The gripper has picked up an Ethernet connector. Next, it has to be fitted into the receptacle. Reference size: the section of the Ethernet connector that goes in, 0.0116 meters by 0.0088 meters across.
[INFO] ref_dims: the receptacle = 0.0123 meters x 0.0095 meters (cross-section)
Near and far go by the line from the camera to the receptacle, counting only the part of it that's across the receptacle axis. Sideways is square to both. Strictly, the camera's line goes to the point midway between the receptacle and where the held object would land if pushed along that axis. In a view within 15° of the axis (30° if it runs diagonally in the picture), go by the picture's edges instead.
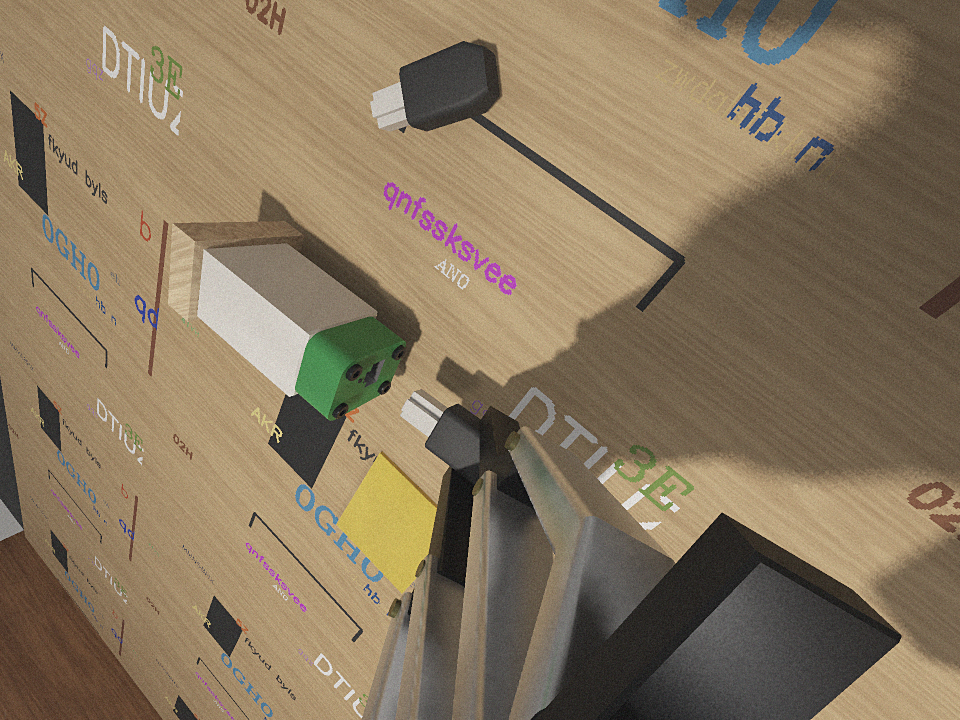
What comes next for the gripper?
Swing the Ethernet connector's rear end 2 degrees toward the bottom of the picture, pivoting on its tip. Roll it 17 degrees anticlockwise, as seen from its rear end. Then push it straight in.
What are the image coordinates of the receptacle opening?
[374, 373]
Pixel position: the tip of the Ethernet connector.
[410, 401]
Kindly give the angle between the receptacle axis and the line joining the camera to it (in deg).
66
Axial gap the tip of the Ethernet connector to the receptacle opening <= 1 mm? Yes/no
no
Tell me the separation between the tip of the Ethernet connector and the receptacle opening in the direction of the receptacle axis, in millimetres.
19
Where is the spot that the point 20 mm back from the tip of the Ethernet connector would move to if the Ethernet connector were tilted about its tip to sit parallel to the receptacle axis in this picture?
[449, 433]
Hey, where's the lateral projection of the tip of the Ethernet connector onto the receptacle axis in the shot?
[410, 402]
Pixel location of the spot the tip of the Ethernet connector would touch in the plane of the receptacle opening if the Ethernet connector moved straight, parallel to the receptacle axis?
[374, 373]
